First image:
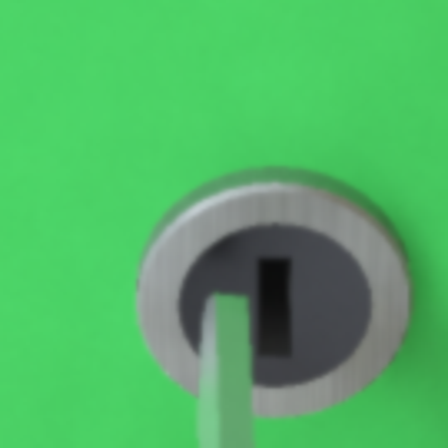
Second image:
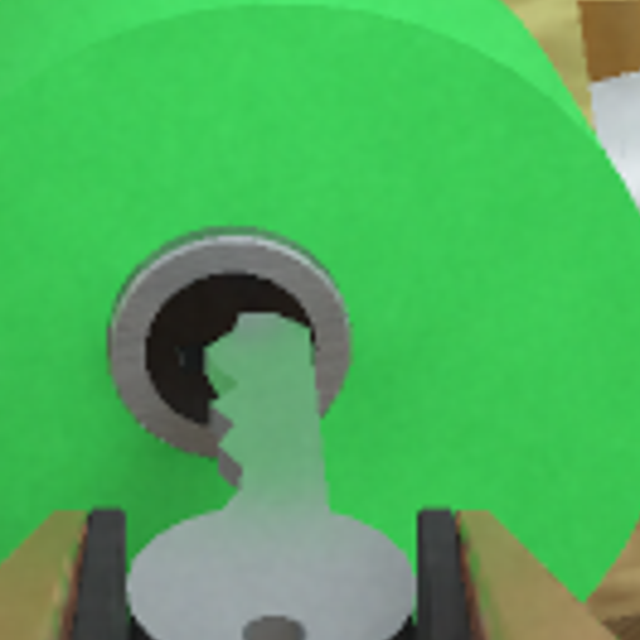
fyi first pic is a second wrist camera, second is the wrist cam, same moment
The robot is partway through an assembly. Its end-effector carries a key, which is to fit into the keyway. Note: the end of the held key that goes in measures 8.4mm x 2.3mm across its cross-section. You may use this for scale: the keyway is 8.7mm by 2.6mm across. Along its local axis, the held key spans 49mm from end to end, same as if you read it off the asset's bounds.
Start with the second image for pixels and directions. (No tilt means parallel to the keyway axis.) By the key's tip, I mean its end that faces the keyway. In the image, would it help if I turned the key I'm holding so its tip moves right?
No

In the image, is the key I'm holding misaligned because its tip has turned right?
Yes

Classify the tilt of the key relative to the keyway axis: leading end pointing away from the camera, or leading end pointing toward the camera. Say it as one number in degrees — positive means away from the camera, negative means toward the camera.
-1

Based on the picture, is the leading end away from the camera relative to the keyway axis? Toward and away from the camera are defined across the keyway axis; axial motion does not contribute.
No

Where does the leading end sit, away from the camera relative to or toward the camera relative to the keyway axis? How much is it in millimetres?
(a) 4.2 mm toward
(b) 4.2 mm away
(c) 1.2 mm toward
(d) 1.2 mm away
a

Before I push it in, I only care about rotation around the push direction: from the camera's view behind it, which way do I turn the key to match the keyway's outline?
Counterclockwise

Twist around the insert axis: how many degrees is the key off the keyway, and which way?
10°, clockwise
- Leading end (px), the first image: (220,315)
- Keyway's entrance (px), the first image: (275,306)
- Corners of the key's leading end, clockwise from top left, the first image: (207,299), (238,303), (233,331), (201,328)
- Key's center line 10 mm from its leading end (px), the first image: (223,416)
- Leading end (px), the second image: (256,325)
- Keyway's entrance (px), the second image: (230,351)
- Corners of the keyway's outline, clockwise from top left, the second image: (176,347), (279,327), (284,355), (182,374)
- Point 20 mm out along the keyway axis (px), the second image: (246,470)
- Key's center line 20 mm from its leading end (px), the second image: (263,451)
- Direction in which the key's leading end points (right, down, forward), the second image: [-0.03, -0.27, 0.96]
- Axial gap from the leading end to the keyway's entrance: 4.4 mm
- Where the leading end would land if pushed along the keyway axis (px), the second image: (252,302)
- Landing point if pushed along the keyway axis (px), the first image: (220,277)

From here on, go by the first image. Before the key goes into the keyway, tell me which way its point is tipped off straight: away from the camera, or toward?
Toward

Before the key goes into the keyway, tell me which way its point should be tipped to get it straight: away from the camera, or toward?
Away

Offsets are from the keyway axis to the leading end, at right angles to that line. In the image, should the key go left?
No

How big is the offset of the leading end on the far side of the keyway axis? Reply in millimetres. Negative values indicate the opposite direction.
-2.7

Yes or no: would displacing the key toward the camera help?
No
